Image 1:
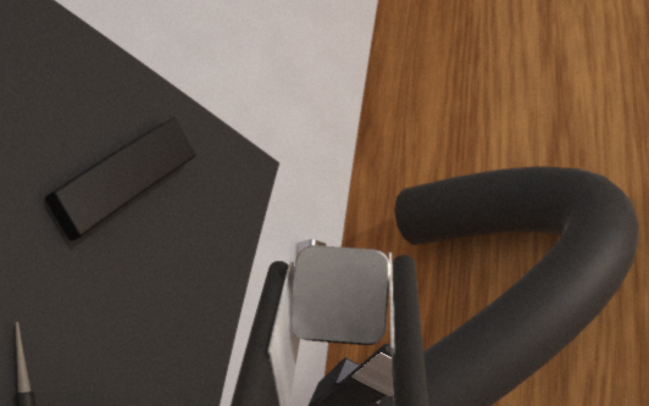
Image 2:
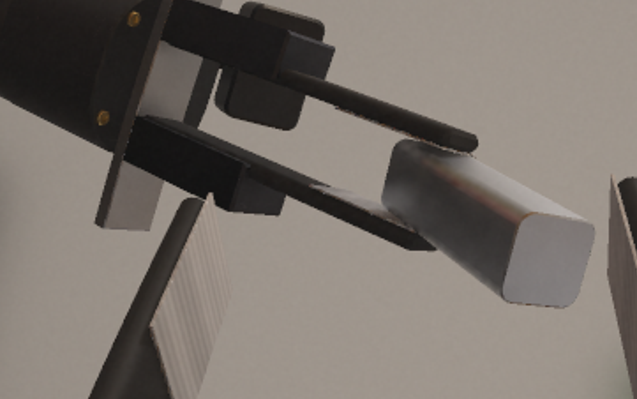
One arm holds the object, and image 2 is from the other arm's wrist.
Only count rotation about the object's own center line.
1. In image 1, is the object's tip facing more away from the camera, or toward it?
away
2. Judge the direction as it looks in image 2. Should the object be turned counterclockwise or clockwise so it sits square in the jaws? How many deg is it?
6.8° clockwise
